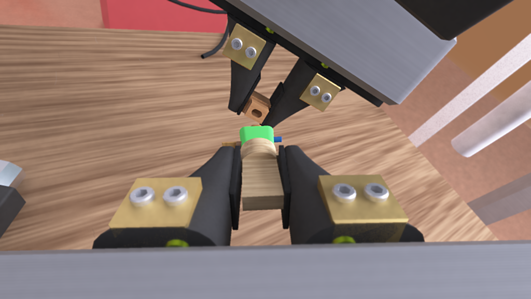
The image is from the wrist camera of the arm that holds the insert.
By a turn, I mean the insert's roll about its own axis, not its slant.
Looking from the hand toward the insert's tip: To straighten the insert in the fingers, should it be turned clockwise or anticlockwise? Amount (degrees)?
Clockwise, 0.1°
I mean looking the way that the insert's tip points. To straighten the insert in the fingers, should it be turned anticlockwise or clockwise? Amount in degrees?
Clockwise, 0.1°
